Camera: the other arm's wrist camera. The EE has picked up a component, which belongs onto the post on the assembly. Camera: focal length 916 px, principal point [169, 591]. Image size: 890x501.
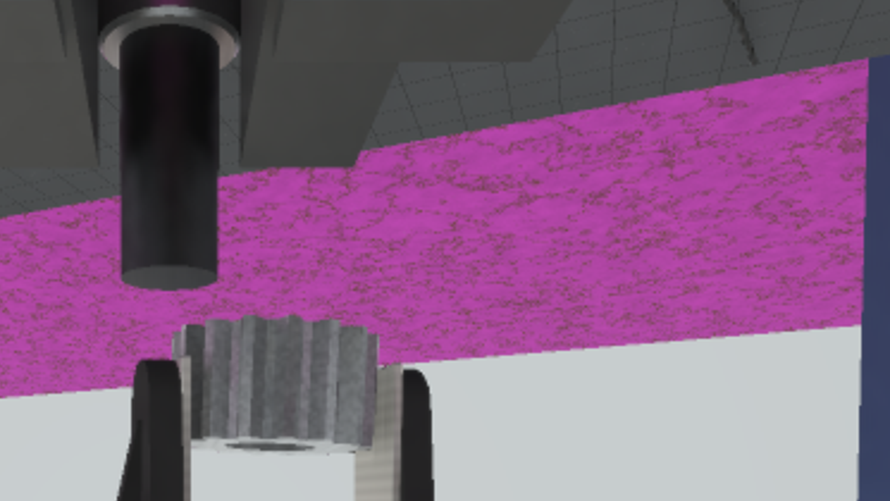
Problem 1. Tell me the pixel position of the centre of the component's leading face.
[274, 338]
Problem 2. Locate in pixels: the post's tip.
[169, 278]
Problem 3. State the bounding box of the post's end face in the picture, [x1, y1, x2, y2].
[120, 265, 218, 290]
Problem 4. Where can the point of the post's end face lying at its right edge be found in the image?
[218, 278]
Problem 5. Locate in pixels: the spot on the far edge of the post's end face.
[172, 290]
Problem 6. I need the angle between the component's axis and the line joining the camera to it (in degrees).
79°
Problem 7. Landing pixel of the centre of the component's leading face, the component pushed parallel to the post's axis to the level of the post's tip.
[275, 309]
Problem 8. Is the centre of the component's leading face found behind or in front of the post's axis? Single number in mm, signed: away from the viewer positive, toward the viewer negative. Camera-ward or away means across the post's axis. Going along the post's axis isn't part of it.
17.7
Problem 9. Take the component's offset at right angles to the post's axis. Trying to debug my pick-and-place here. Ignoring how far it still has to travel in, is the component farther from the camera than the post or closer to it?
Farther
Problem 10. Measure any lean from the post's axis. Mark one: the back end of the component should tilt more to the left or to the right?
right
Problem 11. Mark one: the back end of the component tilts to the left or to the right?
left
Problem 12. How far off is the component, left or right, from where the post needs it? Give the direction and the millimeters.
14.0 mm right
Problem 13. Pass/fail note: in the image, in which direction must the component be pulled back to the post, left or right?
Left
